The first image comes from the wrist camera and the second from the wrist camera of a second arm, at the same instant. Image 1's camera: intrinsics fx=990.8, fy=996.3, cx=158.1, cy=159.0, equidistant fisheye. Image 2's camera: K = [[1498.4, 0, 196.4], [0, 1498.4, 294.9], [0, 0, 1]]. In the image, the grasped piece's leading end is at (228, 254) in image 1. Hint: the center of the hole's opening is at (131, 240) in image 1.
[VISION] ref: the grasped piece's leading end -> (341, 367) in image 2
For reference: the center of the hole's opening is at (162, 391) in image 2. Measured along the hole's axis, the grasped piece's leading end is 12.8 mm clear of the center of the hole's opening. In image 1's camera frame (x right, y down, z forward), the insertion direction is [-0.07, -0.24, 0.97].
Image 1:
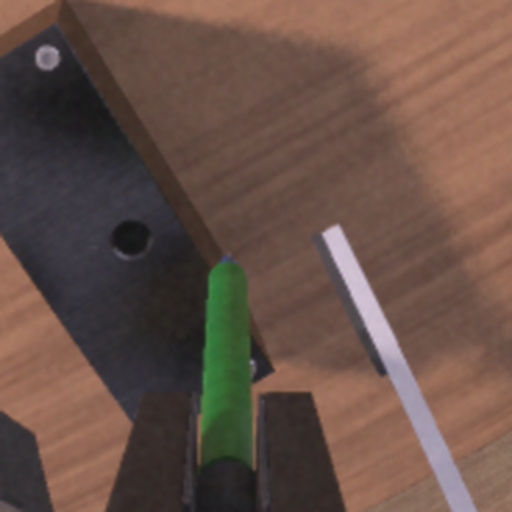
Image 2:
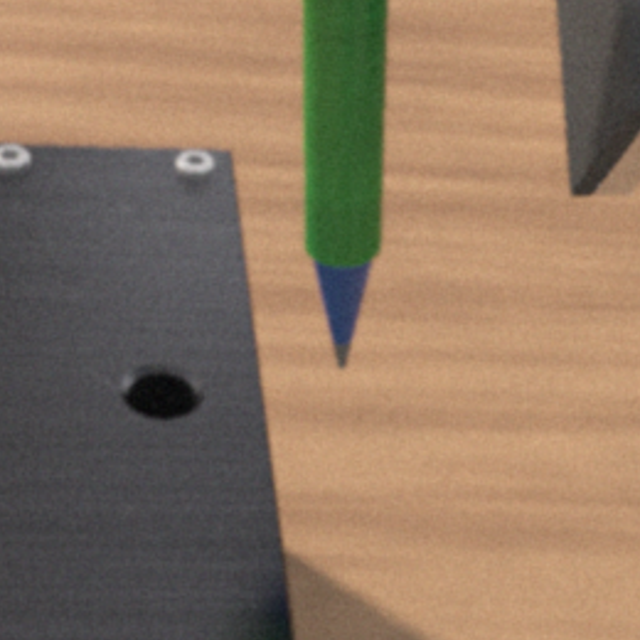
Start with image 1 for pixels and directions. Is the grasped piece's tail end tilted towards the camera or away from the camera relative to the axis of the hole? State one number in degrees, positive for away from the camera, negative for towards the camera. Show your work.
Leading end at (228, 254)
50 mm back along its center line: (227, 355)
If it were straight, that would be at (269, 355)
The difference has a component of 10.7 px towards the camera
At about 5.43 px/mm, that's 10.7 / 5.43 = 2.0 mm
Its tail end leans asin(2.0 / 50) = 2° that way, so its leading end points away from the camera
Answer: -2
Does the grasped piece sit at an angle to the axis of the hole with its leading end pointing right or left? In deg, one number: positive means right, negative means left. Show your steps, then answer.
Leading end at (228, 254)
50 mm back along its center line: (227, 355)
If it were straight, that would be at (269, 355)
The difference has a component of 40.7 px left
At about 6.1 px/mm, that's 40.7 / 6.1 = 6.7 mm
Its tail end leans asin(6.7 / 50) = 8° that way, so its leading end points right
Answer: 8
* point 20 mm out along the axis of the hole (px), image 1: (135, 271)
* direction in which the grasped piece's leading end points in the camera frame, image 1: [0.07, -0.24, 0.97]
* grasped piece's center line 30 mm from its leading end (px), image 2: (344, 108)
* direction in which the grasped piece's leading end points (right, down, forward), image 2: [0.05, 0.82, 0.58]
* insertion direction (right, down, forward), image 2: [-0.07, 0.77, 0.63]
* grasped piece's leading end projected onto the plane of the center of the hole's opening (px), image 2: (325, 455)
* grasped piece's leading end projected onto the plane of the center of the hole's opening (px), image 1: (220, 235)
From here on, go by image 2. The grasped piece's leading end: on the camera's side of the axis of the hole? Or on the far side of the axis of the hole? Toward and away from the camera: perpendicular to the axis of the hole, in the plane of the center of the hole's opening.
camera's side
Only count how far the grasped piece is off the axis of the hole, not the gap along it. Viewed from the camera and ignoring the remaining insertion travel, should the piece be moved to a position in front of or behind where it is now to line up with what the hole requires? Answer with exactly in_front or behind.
behind
